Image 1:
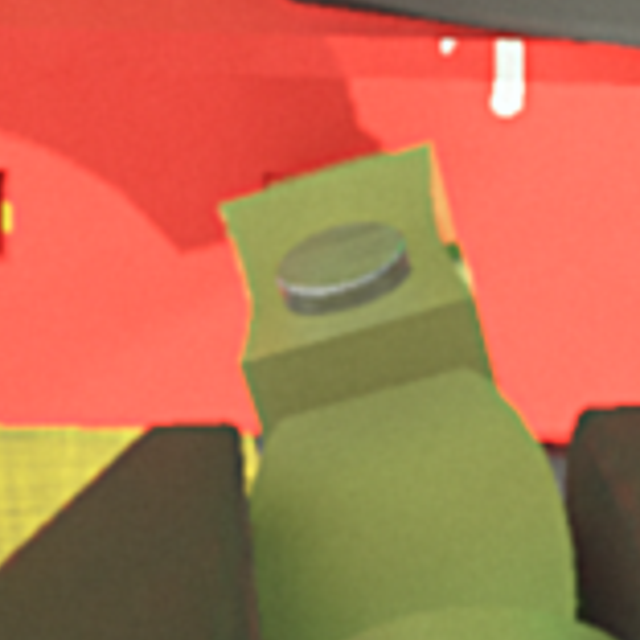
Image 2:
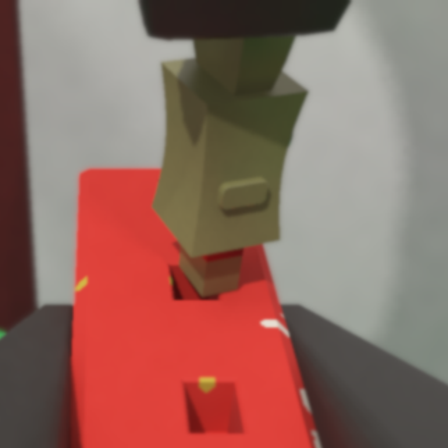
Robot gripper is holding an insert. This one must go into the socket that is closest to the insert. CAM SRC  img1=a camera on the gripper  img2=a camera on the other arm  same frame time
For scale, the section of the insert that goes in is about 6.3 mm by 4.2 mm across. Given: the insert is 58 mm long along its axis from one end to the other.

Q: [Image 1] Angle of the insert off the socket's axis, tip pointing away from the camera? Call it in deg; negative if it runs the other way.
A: 1
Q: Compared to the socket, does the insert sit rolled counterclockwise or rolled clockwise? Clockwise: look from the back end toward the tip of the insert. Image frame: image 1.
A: Counterclockwise
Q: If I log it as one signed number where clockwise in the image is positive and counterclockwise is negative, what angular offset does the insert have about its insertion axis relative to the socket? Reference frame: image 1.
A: -19°
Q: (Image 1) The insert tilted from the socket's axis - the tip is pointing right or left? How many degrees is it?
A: Left, 1 degree
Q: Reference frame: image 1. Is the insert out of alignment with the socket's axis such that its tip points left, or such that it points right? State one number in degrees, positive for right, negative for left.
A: -1
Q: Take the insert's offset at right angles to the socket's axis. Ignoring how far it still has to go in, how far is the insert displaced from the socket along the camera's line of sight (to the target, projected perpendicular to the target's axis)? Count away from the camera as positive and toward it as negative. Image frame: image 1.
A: -1.4 mm
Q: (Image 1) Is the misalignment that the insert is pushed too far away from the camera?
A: No
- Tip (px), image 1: [336, 201]
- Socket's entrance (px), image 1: [334, 224]
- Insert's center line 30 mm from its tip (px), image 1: [403, 524]
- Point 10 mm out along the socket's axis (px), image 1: [350, 320]
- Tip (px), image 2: [207, 278]
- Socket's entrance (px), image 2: [194, 280]
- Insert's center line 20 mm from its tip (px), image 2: [229, 101]
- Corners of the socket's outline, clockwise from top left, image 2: [169, 263], [212, 263], [219, 299], [174, 299]
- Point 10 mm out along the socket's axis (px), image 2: [201, 198]
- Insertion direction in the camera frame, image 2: [0.00, 0.74, 0.67]
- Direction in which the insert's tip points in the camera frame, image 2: [-0.01, 0.73, 0.68]
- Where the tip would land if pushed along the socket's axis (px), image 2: [207, 280]
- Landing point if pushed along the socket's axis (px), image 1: [336, 199]
